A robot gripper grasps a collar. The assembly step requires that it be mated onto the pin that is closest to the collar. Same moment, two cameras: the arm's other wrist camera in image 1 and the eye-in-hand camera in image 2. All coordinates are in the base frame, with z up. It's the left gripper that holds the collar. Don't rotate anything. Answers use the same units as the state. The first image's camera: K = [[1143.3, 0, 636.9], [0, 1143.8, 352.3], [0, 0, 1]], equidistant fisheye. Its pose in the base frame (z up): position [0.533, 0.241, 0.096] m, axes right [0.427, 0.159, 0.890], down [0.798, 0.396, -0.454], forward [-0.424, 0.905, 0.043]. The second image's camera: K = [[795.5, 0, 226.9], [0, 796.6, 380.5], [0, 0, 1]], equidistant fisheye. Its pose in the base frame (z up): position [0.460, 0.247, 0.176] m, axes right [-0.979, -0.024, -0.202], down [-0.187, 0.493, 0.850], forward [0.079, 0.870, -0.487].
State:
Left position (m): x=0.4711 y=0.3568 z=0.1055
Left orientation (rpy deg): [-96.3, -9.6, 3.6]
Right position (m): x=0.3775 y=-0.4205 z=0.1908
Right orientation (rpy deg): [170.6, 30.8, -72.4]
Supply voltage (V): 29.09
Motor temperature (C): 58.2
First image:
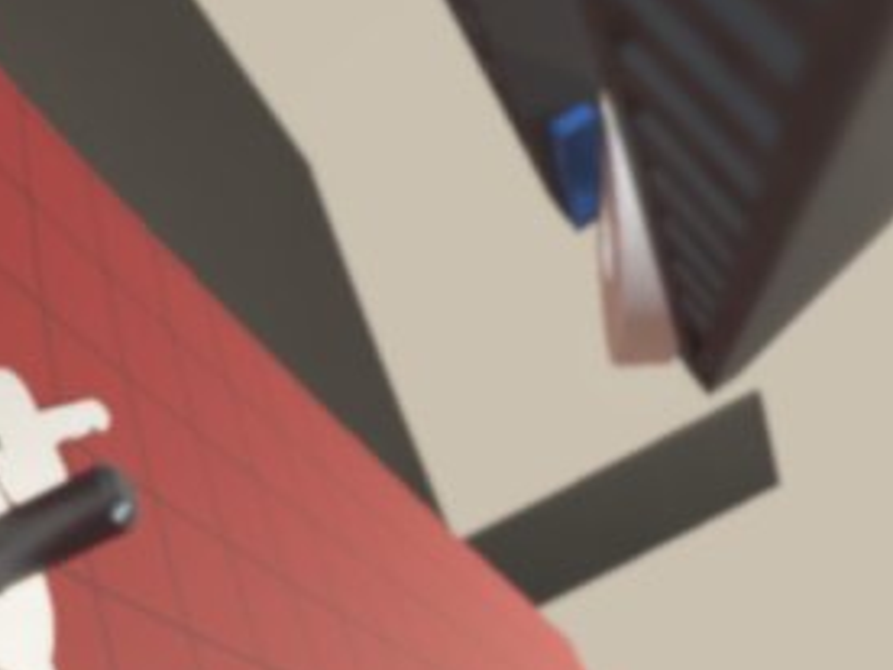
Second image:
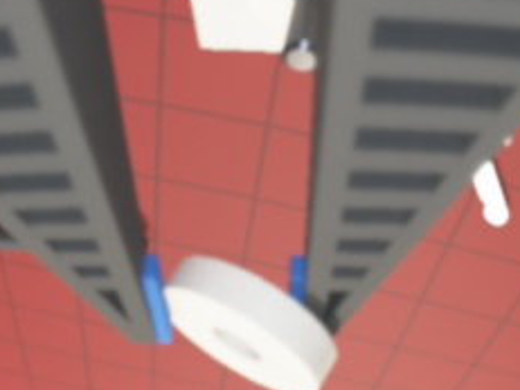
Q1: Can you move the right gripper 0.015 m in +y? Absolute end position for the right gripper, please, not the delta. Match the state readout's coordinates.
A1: x=0.3775 y=-0.4055 z=0.1908
